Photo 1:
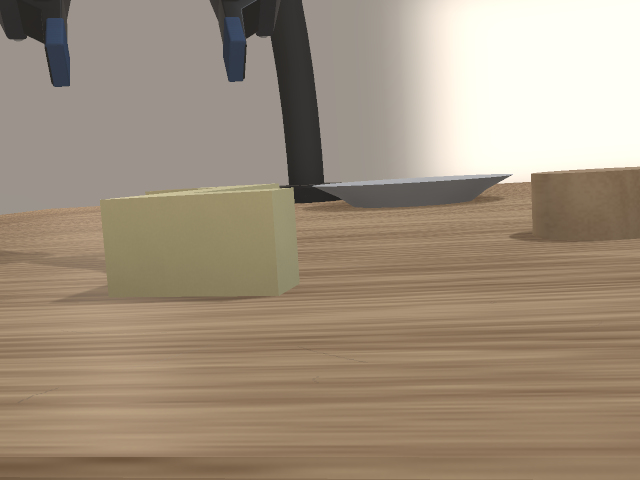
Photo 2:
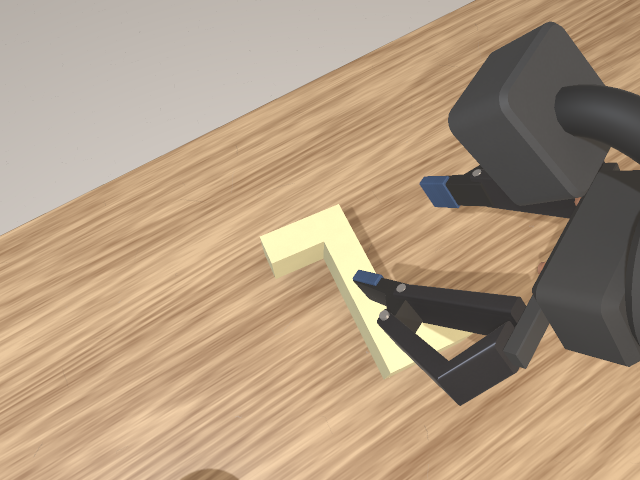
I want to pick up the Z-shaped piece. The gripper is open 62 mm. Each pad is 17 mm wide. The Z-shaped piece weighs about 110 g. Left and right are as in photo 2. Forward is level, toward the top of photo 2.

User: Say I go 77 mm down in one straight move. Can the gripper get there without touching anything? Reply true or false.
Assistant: false
